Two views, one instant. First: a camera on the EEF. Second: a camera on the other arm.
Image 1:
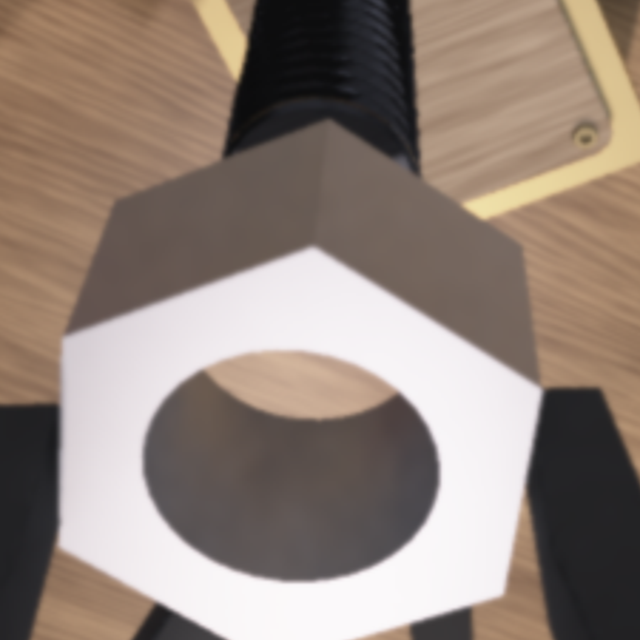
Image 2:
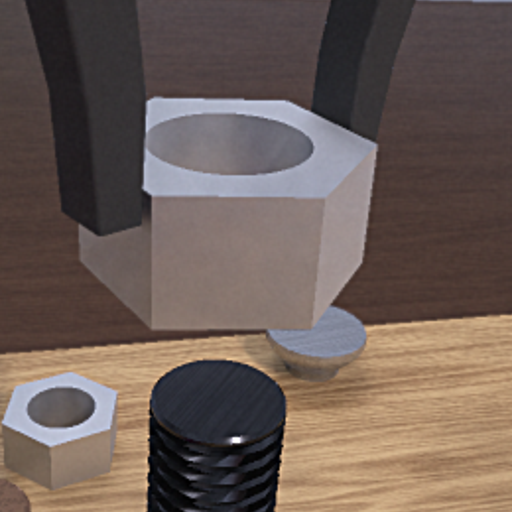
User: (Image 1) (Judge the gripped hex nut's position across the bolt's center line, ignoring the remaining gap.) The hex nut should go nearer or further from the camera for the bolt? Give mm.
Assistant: Further, 1 mm.

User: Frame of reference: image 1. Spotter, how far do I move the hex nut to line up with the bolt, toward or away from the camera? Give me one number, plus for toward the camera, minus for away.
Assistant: -1 mm
